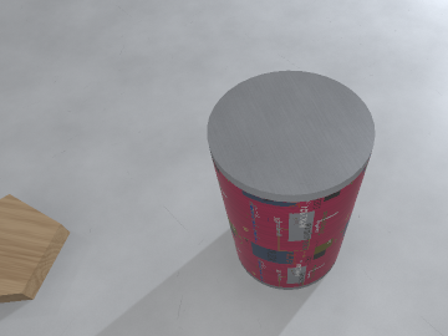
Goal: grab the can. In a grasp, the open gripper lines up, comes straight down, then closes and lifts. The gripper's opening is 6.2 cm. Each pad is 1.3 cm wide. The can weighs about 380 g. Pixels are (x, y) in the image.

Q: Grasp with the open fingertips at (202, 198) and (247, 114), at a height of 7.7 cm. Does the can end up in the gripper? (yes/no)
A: no
